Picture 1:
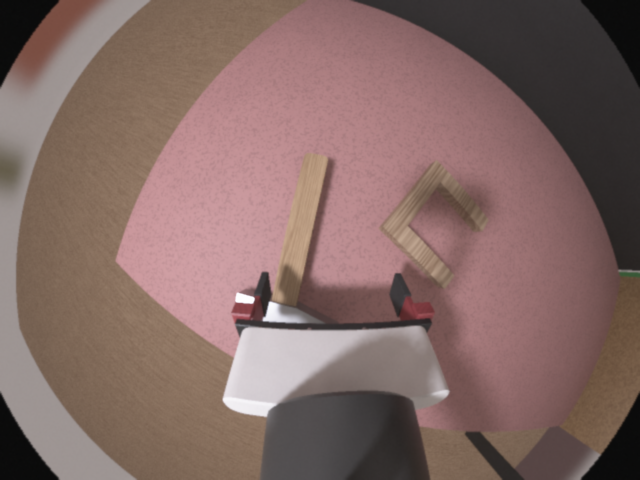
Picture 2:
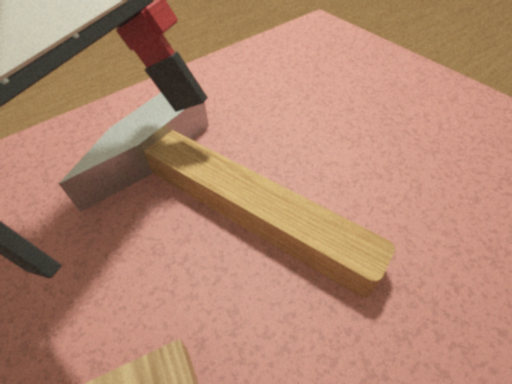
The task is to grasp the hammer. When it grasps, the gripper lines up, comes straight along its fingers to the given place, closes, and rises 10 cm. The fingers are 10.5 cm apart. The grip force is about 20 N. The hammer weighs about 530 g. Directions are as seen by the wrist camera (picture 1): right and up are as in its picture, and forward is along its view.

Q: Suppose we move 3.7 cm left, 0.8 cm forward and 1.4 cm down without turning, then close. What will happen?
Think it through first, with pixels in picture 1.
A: Open fingertips: [234, 294] and [348, 298]
Their height above the table: 3.8 cm
Way in: clear.
Between the pads: nothing. They close 0.6 cm short of it.
Answer: The fingers miss it, and close on air.

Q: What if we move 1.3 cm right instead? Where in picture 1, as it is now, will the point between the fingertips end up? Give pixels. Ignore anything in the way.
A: [347, 284]

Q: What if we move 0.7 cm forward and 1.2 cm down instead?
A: [331, 296]
